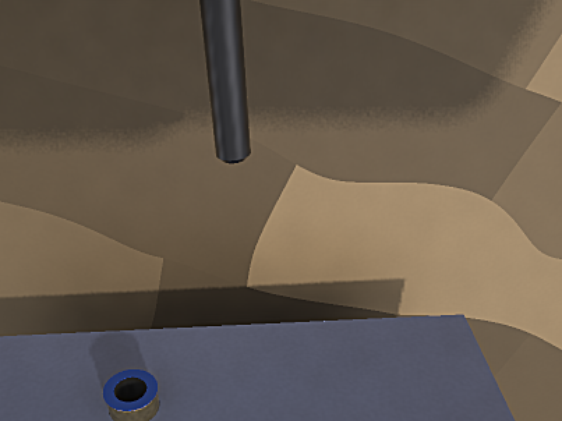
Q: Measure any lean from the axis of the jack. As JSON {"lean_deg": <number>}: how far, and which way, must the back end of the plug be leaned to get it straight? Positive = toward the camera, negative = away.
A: {"lean_deg": 5}
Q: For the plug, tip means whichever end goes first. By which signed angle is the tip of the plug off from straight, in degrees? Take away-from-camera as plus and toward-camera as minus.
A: -5°
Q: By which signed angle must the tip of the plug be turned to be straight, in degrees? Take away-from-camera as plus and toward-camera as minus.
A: +5°
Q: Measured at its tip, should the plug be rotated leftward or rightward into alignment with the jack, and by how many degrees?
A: Leftward, 3°
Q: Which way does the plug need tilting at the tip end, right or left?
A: Left
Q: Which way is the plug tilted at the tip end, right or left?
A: Right
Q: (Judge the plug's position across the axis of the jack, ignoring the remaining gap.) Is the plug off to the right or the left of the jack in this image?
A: The right
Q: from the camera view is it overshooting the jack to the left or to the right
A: to the right
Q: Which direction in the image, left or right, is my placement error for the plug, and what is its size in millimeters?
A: Right, 16.5 mm
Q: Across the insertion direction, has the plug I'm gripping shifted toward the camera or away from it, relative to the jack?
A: It has shifted away from the camera.
